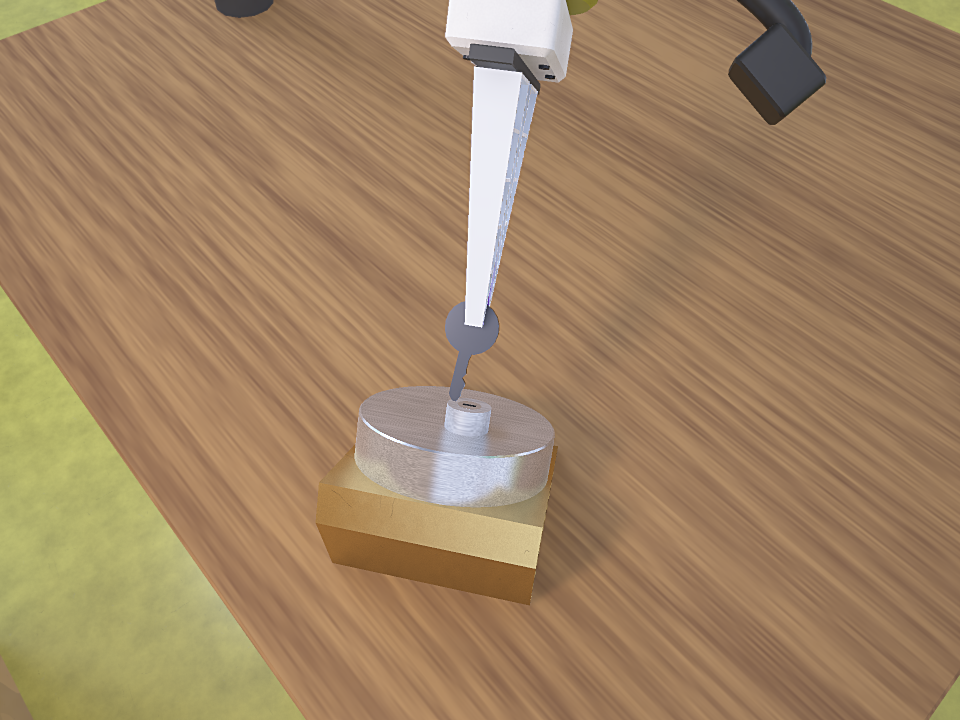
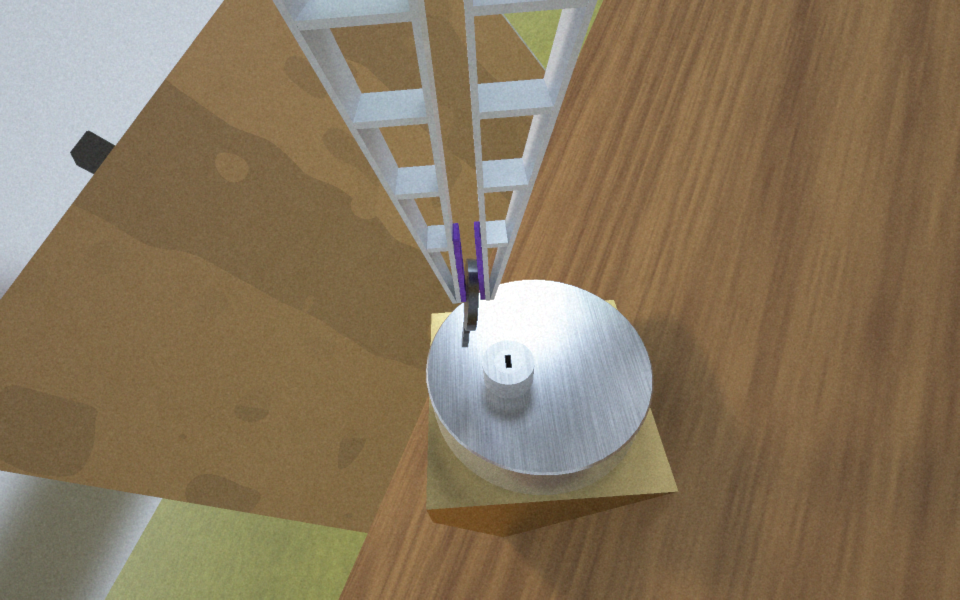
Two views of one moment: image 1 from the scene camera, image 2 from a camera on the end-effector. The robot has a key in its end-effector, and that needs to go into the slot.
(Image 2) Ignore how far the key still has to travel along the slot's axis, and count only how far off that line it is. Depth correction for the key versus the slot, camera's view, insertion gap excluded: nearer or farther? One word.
nearer
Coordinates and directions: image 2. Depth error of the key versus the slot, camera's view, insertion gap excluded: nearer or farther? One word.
farther
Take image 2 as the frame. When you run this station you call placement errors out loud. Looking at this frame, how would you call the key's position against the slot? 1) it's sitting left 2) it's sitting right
1
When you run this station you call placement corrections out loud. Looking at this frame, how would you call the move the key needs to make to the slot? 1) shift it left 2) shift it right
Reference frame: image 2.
2
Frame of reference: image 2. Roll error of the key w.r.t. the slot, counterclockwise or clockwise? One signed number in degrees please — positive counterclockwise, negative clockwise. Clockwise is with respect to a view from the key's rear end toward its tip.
0
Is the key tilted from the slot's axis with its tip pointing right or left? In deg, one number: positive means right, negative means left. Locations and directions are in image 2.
-8
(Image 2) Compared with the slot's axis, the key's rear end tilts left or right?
Right
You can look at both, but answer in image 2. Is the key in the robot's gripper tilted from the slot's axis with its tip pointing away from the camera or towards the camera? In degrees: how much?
5 degrees away
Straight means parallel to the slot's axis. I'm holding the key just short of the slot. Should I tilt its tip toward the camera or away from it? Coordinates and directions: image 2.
Toward the camera.
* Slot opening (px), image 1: (469, 405)
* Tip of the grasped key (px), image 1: (454, 400)
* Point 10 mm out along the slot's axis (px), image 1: (471, 387)
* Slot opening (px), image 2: (508, 361)
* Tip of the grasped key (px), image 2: (464, 345)
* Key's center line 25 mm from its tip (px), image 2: (468, 314)
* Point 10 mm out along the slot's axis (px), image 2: (508, 349)
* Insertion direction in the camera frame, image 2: [0.06, 0.65, 0.76]
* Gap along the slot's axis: 7.5 mm
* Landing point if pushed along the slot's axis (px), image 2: (465, 354)
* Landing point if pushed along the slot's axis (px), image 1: (452, 414)
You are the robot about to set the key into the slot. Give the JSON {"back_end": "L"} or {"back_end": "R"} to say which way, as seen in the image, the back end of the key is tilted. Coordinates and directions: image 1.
{"back_end": "R"}
